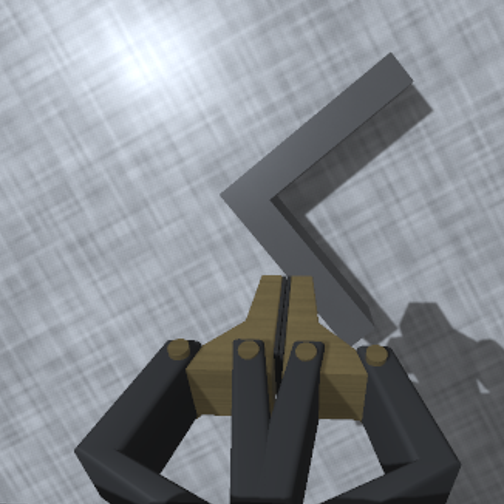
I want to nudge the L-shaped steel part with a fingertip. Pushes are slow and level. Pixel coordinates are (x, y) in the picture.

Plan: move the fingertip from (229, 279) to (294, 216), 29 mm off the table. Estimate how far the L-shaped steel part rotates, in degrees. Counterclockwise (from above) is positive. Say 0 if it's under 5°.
0
